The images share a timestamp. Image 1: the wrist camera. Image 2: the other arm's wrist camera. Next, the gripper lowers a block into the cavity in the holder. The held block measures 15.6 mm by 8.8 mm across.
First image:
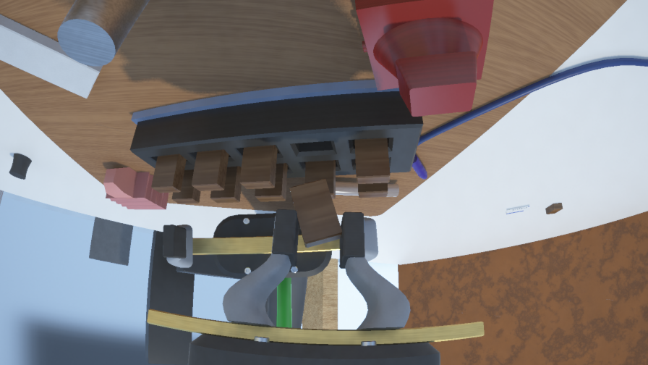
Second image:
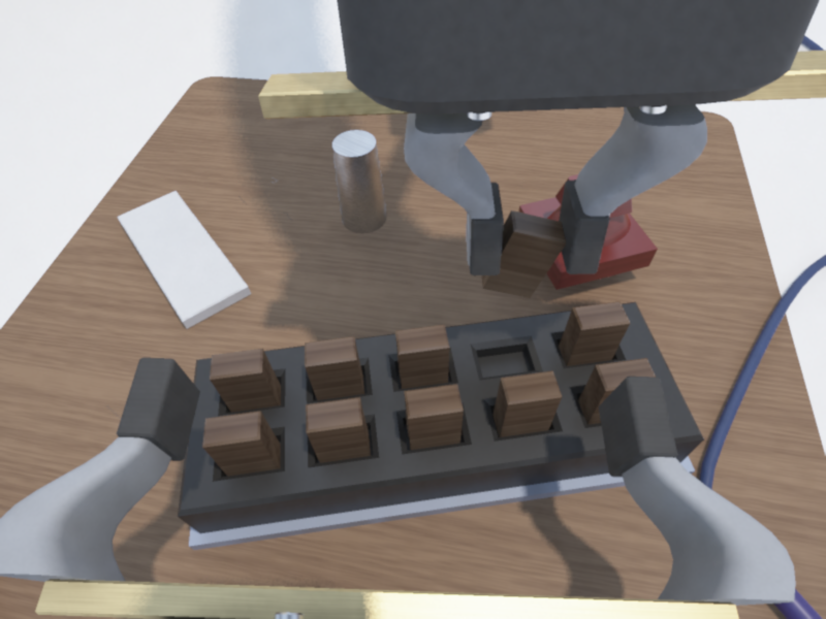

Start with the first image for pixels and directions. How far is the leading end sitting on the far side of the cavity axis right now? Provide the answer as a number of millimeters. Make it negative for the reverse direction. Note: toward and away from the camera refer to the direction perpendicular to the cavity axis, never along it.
-11.8
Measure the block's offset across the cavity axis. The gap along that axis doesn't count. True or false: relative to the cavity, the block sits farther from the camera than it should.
False
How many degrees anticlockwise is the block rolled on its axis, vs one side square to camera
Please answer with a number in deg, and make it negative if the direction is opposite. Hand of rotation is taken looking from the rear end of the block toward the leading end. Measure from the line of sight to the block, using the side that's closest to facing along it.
-5
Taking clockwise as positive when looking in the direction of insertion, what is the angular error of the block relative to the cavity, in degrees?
10°
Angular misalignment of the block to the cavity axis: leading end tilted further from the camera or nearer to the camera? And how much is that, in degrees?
4° further
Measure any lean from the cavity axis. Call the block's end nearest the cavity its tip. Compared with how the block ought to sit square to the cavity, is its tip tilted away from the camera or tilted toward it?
Away from the camera
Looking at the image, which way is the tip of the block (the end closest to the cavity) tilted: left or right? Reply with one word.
left
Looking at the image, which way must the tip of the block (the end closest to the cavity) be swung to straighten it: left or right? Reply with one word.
right
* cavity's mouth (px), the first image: (314, 149)
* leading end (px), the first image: (307, 186)
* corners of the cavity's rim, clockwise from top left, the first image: (294, 145), (330, 142), (333, 152), (298, 155)
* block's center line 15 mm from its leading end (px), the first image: (317, 218)
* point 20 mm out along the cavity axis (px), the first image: (313, 186)
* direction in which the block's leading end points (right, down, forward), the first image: [-0.28, -0.88, 0.39]
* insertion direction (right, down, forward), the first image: [0.01, -0.93, 0.36]
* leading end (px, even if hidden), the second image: (504, 284)
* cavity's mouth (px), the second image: (505, 357)
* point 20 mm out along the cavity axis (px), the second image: (513, 322)
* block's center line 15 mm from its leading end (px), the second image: (524, 250)
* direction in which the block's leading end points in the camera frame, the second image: [-0.25, 0.61, 0.76]
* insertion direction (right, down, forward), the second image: [0.04, 0.59, 0.81]
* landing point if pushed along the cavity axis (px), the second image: (497, 328)
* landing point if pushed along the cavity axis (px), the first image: (309, 137)
